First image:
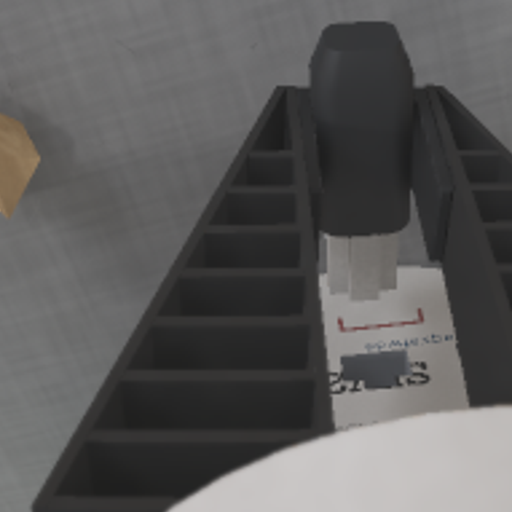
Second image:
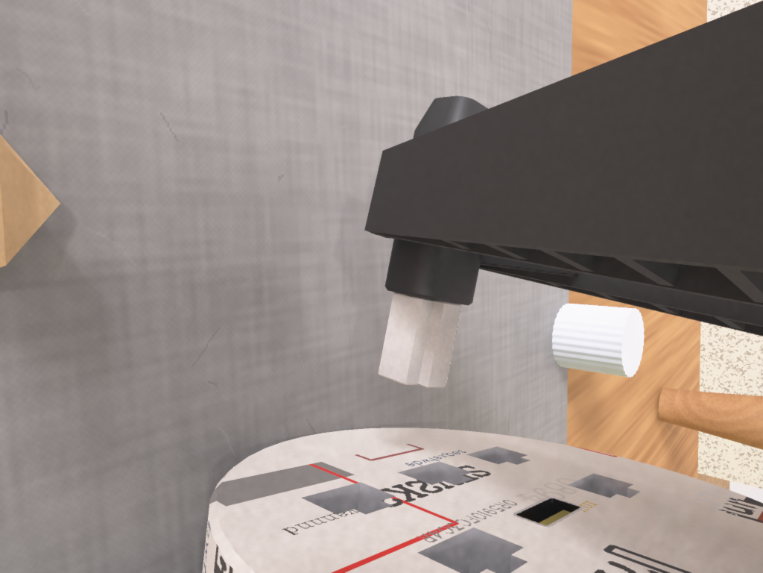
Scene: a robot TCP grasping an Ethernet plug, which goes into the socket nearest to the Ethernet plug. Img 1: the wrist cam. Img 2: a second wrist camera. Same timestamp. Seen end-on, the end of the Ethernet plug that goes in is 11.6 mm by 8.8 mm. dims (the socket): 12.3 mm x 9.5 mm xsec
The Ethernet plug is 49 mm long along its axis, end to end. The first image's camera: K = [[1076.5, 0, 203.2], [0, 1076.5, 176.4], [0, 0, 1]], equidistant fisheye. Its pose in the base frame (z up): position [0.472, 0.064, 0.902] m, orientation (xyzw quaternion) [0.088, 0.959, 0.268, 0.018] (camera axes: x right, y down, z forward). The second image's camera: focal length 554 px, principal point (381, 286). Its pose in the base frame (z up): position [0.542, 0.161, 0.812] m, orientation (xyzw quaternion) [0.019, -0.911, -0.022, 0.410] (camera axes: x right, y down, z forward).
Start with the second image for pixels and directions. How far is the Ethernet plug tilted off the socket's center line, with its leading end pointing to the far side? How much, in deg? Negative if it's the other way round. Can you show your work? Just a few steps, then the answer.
Leading end at (412, 379)
30 mm back along its center line: (444, 215)
If it were straight, that would be at (428, 214)
The difference has a component of 1.2 px to the near side
At about 0.92 px/mm, that's 1.2 / 0.92 = 1.3 mm
Its back end leans asin(1.3 / 30) = 2° that way, so its leading end points to the far side
Answer: 2

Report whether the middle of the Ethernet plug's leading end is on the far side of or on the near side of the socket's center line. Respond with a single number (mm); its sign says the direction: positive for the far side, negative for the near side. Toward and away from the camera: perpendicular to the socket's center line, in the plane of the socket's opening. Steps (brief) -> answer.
The second image: leading end at (412, 379), socket at (435, 472)
The first image: leading end at (361, 280), socket at (375, 365)
Let g be the gap along the axis, d the offset away from the second image's camera, and s the offset to the right in the second image
s ≈ -5.6 mm
In the second image it looks 15.2 mm out along the axis: 0.96 g + 0.28 d + 0.01 s = 15.2
In the first image it looks -2.2 mm across the axis (right is positive): 0.73 d + 0.68 s = -2.2
Solving: g = 15.2 mm, d = 2.2 mm
Answer: 2.2

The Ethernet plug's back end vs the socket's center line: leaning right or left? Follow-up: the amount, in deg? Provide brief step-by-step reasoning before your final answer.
Leading end at (412, 379)
30 mm back along its center line: (444, 215)
If it were straight, that would be at (428, 214)
The difference has a component of 15.9 px right
At about 5.58 px/mm, that's 15.9 / 5.58 = 2.8 mm
Its back end leans asin(2.8 / 30) = 5° that way, so its leading end points left
Answer: Right, 5°

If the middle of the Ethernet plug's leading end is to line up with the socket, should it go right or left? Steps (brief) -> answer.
Leading end at (412, 379), socket at (435, 472)
Gap along the axis ≈ 15.2 mm
Pushed straight in, it lands at (404, 464)
Its miss has a component of 31.9 px left
Scale that way ≈ 5.69 px/mm
Offset = 31.9 / 5.69 = 5.6 mm
Answer: Right
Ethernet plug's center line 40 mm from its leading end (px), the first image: (361, 88)
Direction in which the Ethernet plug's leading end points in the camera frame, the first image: [0.09, 0.79, 0.60]
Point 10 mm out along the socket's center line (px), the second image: (441, 414)
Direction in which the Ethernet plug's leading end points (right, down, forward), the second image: [-0.19, 0.98, 0.03]
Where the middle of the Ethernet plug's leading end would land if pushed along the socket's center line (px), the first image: (363, 345)

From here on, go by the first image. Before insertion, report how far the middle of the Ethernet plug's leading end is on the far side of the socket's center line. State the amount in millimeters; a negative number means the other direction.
5.6

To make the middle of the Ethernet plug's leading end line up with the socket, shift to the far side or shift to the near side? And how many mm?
Near side, 5.6 mm

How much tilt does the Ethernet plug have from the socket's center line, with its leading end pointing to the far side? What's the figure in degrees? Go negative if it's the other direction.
6
